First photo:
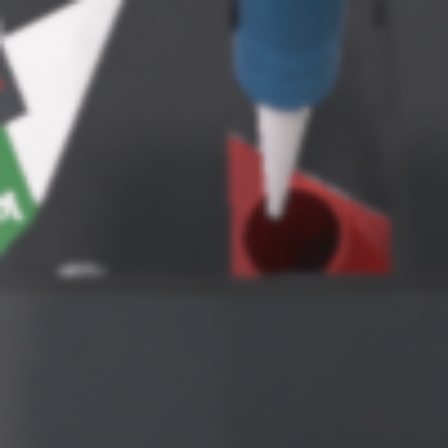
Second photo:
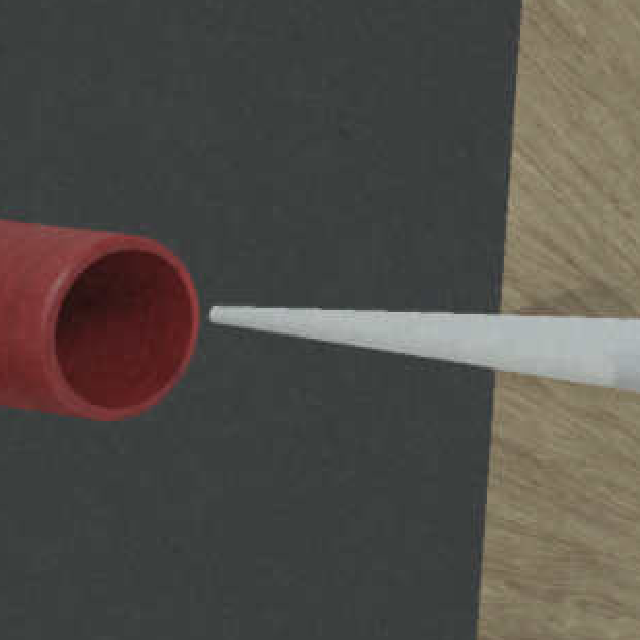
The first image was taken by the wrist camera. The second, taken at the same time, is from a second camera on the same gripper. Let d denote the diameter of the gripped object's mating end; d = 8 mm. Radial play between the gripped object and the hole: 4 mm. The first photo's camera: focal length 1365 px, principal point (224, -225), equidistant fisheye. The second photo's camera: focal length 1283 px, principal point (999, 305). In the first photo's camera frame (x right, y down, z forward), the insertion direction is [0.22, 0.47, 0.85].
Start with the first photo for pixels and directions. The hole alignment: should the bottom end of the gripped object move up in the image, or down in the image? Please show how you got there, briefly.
Tip at (275, 211), hole at (291, 235)
Gap along the axis ≈ 8.7 mm
Pushed straight in, it lands at (285, 221)
Its miss has a component of 14.8 px up in the image
Scale that way ≈ 6.1 px/mm
Offset = 14.8 / 6.1 = 2.4 mm
Answer: down
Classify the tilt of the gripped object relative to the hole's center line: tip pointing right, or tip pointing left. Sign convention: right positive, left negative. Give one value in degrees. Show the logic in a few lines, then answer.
Tip at (275, 211)
50 mm back along its center line: (288, 52)
If it were straight, that would be at (198, 136)
The difference has a component of 86.6 px right
At about 8.14 px/mm, that's 86.6 / 8.14 = 10.6 mm
Its back end leans asin(10.6 / 50) = 12° that way, so its tip points left
Answer: -12
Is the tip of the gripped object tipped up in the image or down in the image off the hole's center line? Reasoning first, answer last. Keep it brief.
Tip at (275, 211)
50 mm back along its center line: (288, 52)
If it were straight, that would be at (198, 136)
The difference has a component of 83.7 px up in the image
At about 7.92 px/mm, that's 83.7 / 7.92 = 10.6 mm
Its back end leans asin(10.6 / 50) = 12° that way, so its tip points down in the image
Answer: down
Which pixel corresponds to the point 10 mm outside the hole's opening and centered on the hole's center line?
(280, 225)
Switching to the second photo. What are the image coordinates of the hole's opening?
(127, 328)
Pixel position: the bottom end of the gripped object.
(213, 313)
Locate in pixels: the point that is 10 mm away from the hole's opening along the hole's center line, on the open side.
(214, 340)
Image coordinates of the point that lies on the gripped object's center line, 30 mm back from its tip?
(527, 344)
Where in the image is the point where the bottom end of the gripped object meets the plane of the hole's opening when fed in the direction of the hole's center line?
(138, 303)
